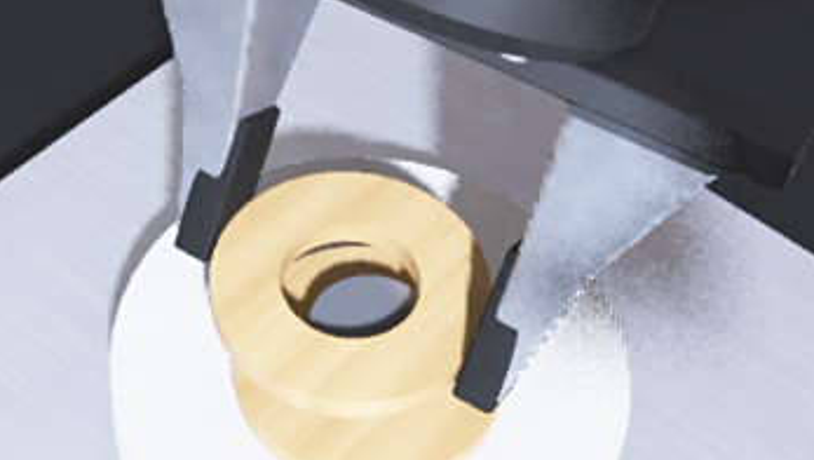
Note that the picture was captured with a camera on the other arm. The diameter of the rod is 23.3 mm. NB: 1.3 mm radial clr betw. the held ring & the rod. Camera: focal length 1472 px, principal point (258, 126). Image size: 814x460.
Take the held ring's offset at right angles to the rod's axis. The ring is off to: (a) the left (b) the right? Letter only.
a
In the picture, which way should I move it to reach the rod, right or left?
right
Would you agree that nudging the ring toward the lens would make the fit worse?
No
